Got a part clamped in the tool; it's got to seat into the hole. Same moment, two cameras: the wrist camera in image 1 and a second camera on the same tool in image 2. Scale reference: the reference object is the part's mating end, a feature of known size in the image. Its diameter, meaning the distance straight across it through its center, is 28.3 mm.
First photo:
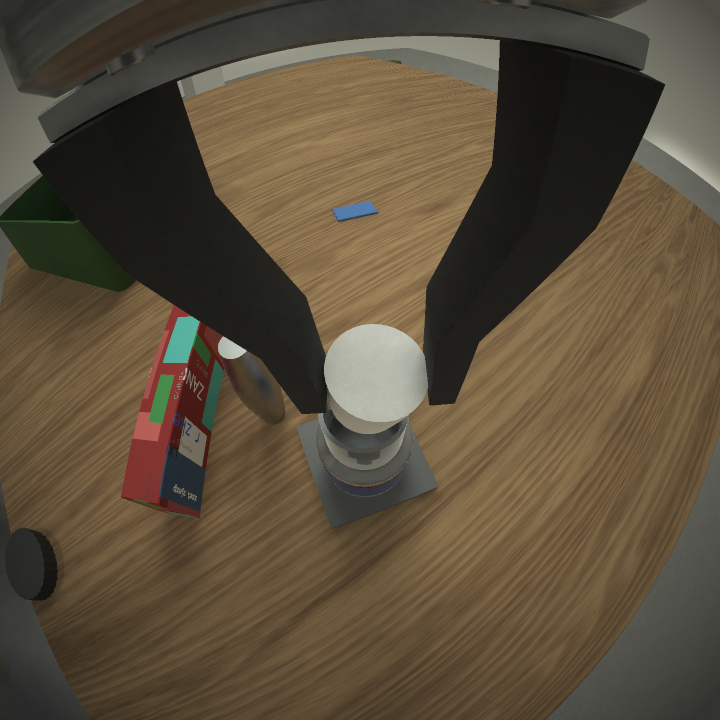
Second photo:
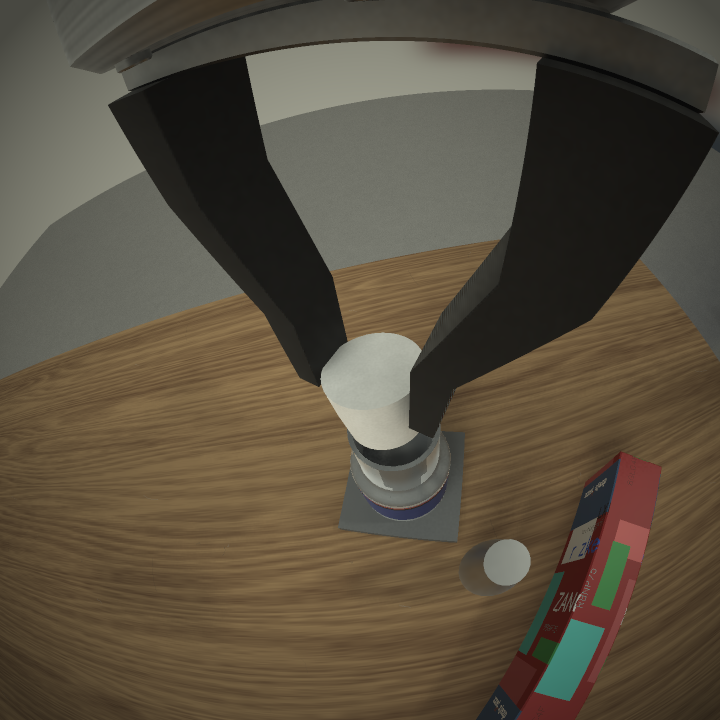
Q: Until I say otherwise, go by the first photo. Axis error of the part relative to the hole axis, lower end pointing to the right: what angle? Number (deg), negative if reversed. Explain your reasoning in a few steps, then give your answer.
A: Lower end at (366,397)
20 mm back along its center line: (376,374)
If it were straight, that would be at (366,368)
The difference has a component of 9.3 px to the right
At about 3.47 px/mm, that's 9.3 / 3.47 = 2.7 mm
Its rear end leans asin(2.7 / 20) = 8° that way, so its lower end points to the left
Answer: -8
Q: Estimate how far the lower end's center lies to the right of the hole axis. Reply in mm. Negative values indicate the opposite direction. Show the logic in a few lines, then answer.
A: Lower end at (366,397), hole at (363,409)
Gap along the axis ≈ 7.8 mm
Pushed straight in, it lands at (367,407)
Its miss has a component of 3.7 px to the right
Scale that way ≈ 2.8 px/mm
Offset = 3.7 / 2.8 = 1.3 mm
Answer: 1.3
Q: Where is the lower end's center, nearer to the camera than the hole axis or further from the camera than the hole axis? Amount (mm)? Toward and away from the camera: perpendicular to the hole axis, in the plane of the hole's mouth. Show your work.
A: The first photo: lower end at (366,397), hole at (363,409)
The second photo: lower end at (386,416), hole at (393,426)
Let g be the gap along the axis, d the offset away from the first photo's camera, and s the offset to the right in the first photo
s ≈ 1.3 mm
In the first photo it looks 3.9 mm out along the axis: 0.4 g + 0.92 d - 0.01 s = 3.9
In the second photo it looks 3.6 mm out along the axis: 0.45 g - 0.71 d + 0.55 s = 3.6
Solving: g = 7.8 mm, d = 0.9 mm
Answer: further, 0.9 mm
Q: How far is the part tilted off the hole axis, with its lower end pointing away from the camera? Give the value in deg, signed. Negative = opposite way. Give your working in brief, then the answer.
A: Lower end at (366,397)
20 mm back along its center line: (376,374)
If it were straight, that would be at (366,368)
The difference has a component of 6.6 px nearer to the camera
At about 3.02 px/mm, that's 6.6 / 3.02 = 2.2 mm
Its rear end leans asin(2.2 / 20) = 6° that way, so its lower end points further from the camera
Answer: 6
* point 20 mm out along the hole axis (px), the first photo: (362,383)
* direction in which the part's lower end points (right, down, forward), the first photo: [-0.14, 0.43, 0.89]
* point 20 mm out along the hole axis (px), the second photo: (387,397)
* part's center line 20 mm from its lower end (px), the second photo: (374,375)
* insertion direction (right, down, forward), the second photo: [0.15, 0.60, 0.78]
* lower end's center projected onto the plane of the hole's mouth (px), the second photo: (388,427)
